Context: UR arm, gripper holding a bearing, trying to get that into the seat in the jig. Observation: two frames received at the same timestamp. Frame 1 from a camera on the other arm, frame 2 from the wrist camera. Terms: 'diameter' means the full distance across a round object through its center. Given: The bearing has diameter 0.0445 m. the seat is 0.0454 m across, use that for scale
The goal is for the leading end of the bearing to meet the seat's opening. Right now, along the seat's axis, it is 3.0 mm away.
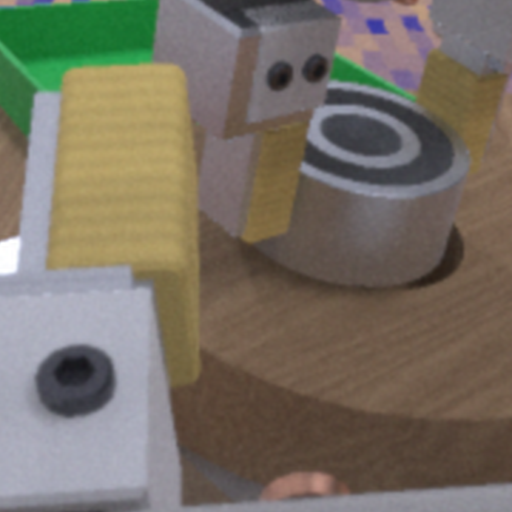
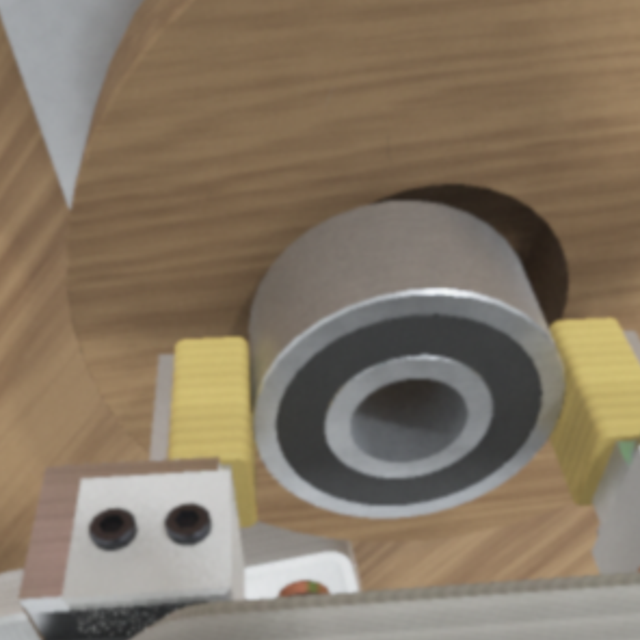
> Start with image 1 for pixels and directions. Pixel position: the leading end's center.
[339, 222]
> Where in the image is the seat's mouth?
[359, 226]
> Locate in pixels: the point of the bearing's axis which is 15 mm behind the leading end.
[355, 159]
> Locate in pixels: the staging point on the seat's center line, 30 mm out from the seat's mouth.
[392, 100]
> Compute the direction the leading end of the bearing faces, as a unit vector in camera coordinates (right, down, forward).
[-0.21, 0.79, 0.58]
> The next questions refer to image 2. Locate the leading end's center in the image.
[389, 330]
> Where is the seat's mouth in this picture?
[428, 316]
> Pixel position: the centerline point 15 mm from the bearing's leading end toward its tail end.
[402, 395]
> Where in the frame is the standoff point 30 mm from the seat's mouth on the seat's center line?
[465, 451]
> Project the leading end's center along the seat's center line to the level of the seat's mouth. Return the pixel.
[386, 319]
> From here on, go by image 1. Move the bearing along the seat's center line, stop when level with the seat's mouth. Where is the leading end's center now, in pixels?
[336, 234]
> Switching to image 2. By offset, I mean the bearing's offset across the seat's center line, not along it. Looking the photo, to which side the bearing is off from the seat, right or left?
Left
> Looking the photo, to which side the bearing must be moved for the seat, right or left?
Right
